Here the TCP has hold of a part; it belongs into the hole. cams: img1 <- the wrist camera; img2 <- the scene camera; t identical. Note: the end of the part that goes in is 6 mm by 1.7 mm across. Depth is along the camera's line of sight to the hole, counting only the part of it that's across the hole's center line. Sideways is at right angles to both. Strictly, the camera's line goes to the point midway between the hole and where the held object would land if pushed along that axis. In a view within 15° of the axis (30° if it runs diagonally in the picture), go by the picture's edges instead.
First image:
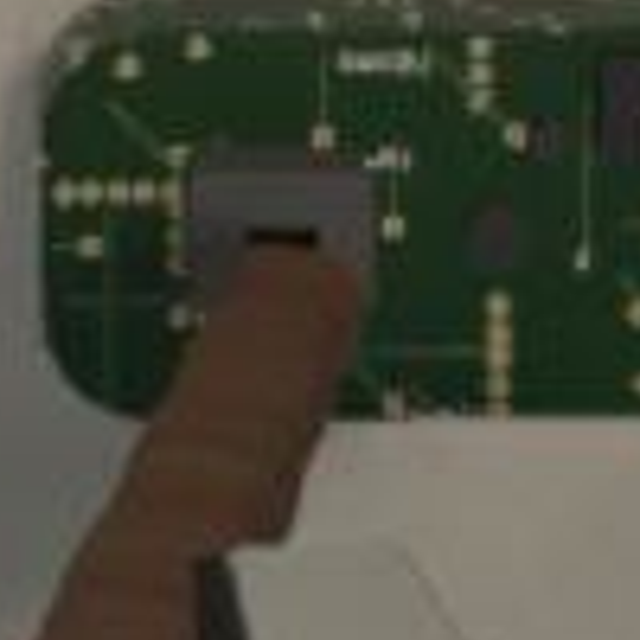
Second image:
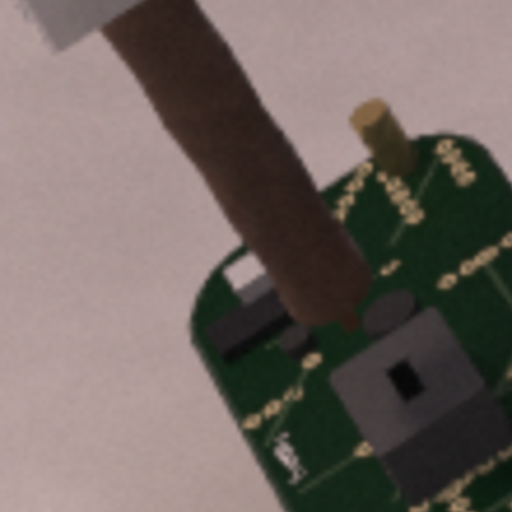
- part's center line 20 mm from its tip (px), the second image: (270, 198)
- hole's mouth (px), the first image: (282, 242)

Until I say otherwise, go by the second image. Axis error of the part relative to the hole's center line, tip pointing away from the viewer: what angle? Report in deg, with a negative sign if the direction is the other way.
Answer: +18
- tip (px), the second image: (343, 309)
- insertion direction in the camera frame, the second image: [0.47, 0.72, 0.52]
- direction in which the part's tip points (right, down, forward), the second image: [0.34, 0.55, 0.76]
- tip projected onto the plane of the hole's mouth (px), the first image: (290, 230)
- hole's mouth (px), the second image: (405, 380)

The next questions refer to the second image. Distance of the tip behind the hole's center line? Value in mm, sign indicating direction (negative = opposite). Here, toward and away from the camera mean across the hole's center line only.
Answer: +1

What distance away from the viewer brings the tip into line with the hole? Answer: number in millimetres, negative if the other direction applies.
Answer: -1
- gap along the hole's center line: 10 mm
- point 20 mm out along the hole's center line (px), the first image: (317, 328)
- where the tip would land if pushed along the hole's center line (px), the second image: (394, 383)
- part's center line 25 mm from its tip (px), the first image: (252, 397)
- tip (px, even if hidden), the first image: (307, 272)

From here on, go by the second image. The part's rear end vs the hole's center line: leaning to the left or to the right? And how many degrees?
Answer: 1° right

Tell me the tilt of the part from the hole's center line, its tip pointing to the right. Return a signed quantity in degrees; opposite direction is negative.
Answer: -1

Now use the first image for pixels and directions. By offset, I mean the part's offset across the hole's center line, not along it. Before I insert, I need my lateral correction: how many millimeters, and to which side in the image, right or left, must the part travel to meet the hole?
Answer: 1 mm, left

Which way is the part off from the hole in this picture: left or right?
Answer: right
